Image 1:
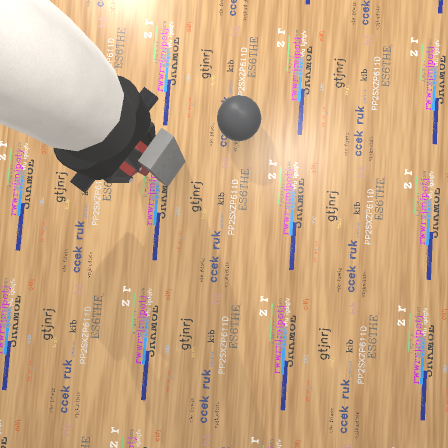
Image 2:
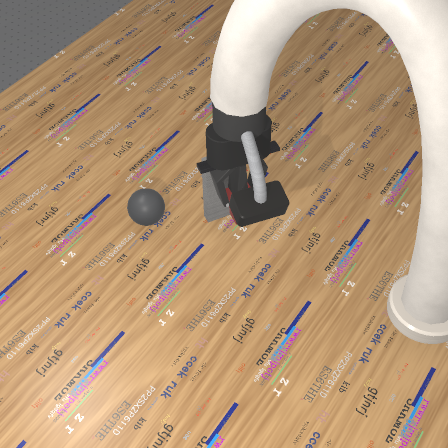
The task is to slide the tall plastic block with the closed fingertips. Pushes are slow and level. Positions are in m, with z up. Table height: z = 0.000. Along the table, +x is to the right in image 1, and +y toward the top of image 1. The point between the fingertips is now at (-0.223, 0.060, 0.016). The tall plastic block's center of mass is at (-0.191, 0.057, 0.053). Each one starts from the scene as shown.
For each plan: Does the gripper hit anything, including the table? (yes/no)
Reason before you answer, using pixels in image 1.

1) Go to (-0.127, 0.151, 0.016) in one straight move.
Path of the gripper's tip: (142, 165) to (226, 86)
Height above the table: 0.016 m to 0.016 m
After 0.031 m, a finger hits the tall plastic block at (168, 141).
Answer: yes

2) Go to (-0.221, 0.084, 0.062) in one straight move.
Path of the gripper's tip: (142, 165) to (133, 132)
Height above the table: 0.016 m to 0.062 m
Nothing is in the way.
Answer: no

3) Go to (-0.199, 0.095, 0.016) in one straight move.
Path of the gripper's tip: (142, 165) to (163, 135)
Height above the table: 0.016 m to 0.016 m
Nothing is in the way.
Answer: no
